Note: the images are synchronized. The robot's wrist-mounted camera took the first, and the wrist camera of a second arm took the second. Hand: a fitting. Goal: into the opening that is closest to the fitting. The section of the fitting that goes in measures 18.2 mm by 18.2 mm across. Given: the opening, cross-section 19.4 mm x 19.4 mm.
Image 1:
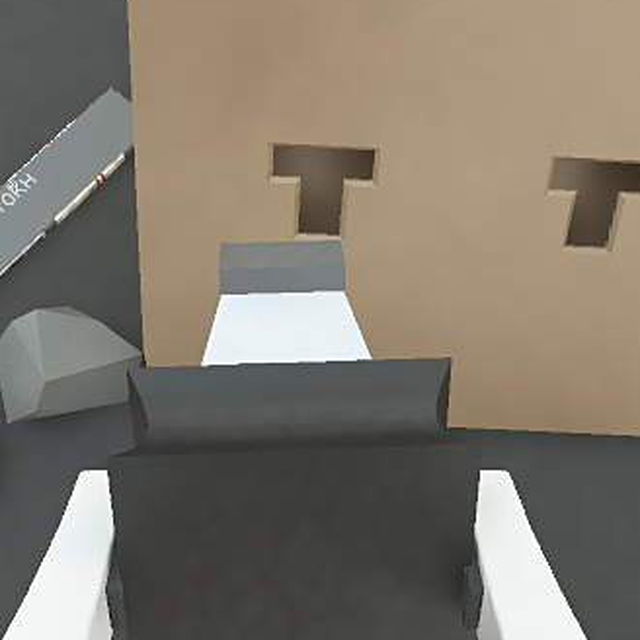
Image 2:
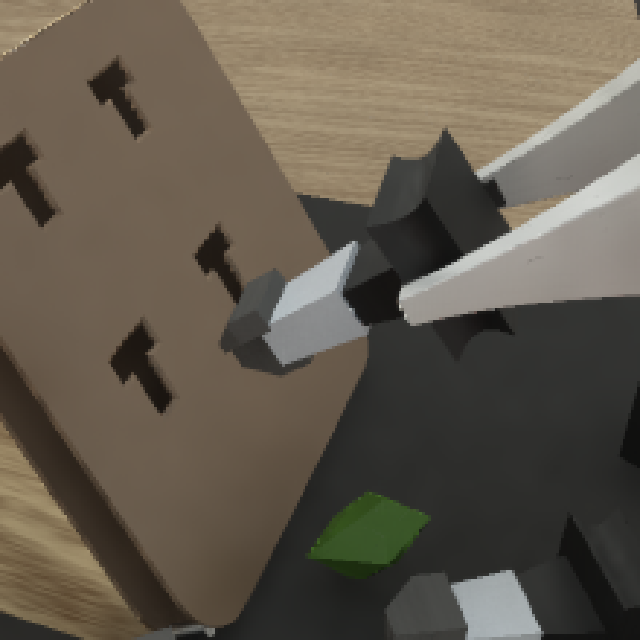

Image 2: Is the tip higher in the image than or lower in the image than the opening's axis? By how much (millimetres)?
lower, 1 mm
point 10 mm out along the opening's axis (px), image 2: [182, 361]
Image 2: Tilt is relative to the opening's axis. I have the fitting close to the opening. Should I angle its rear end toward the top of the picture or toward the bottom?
Bottom
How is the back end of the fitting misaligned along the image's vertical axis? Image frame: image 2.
Tilted up
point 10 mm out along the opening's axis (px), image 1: [322, 220]
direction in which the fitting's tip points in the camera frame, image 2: [-0.73, 0.38, 0.56]
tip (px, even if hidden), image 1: [280, 270]
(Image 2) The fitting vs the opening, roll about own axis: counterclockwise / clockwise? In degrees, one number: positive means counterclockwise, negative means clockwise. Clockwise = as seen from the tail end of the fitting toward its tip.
+3
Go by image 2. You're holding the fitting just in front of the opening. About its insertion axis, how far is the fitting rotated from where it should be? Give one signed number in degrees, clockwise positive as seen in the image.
-3°
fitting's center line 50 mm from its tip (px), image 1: [292, 493]
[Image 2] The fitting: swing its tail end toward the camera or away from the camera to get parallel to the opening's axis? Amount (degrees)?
toward, 1°
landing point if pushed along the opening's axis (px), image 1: [285, 187]
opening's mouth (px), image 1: [321, 194]
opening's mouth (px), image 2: [149, 373]
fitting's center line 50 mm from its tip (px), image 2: [427, 253]
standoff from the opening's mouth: 29 mm
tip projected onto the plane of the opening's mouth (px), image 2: [134, 385]
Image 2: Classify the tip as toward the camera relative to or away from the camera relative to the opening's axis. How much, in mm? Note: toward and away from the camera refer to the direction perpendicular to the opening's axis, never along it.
toward, 7 mm
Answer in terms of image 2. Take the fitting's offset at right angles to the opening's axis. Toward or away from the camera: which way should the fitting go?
Away from the camera
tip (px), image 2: [234, 349]
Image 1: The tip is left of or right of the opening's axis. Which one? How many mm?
left, 7 mm
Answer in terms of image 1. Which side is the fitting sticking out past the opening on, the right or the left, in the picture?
left
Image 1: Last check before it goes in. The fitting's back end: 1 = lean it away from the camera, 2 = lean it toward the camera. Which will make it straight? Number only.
1
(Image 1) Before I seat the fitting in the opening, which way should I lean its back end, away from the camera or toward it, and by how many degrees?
Away from the camera, by 5 degrees.
